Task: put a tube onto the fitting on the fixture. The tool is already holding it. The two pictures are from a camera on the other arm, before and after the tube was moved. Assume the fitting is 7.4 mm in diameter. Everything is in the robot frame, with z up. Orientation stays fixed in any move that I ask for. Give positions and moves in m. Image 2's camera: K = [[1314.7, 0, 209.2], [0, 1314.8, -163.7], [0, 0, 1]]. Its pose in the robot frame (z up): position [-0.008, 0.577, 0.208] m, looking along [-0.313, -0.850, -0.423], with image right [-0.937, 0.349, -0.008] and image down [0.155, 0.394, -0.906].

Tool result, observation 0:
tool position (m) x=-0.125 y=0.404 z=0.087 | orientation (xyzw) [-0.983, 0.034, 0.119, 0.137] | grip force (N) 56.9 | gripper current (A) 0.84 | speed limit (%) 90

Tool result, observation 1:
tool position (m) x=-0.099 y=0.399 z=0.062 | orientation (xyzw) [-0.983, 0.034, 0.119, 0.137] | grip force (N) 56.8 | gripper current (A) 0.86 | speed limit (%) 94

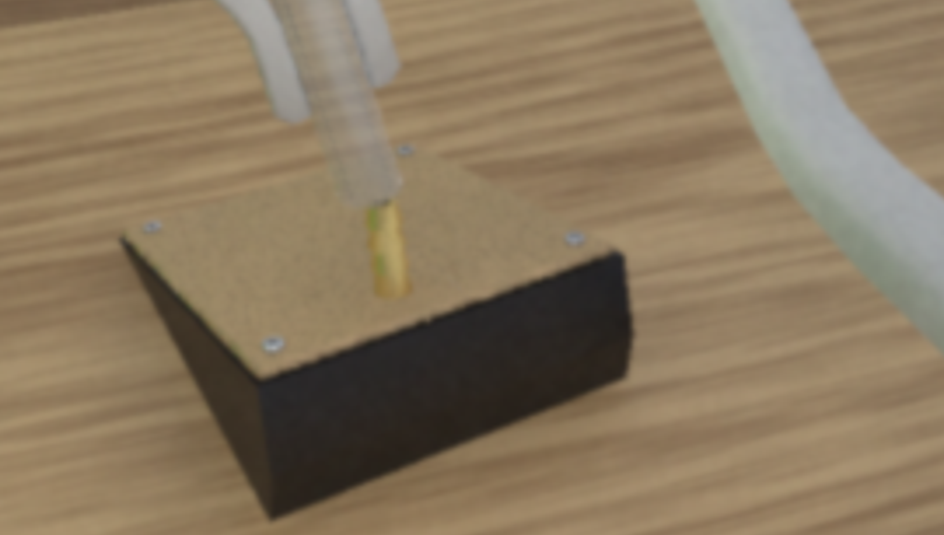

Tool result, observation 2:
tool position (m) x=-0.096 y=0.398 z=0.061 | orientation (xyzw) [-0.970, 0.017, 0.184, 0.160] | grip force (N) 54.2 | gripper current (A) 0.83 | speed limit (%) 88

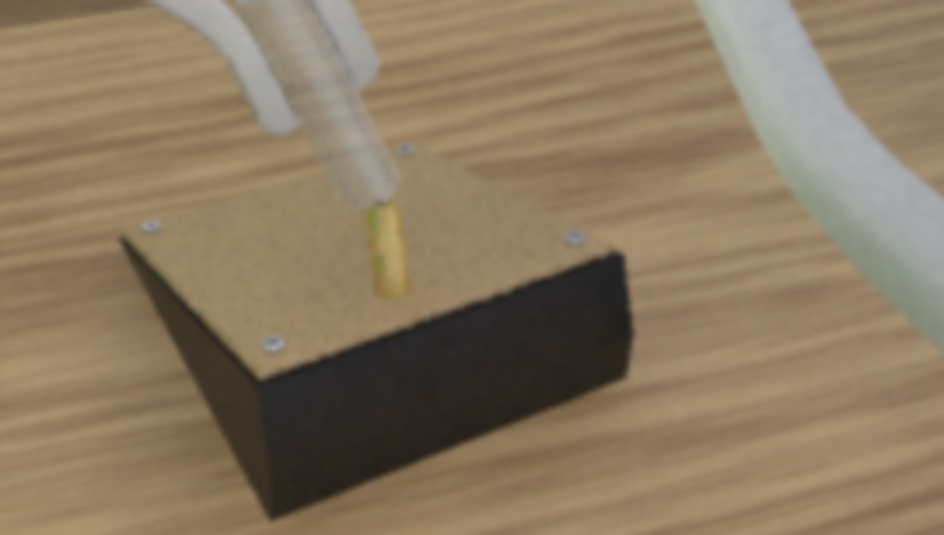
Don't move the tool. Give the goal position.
x=-0.096 y=0.398 z=0.061
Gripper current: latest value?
0.83 A
